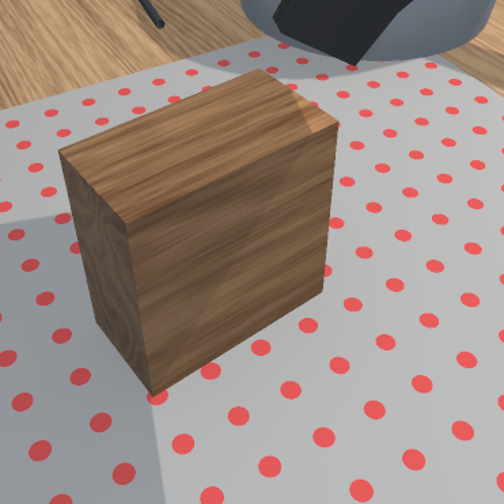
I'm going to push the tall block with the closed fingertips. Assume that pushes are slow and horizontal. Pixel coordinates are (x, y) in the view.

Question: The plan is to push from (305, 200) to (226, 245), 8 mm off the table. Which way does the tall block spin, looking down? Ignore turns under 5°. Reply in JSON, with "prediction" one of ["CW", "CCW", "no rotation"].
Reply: {"prediction": "CCW"}
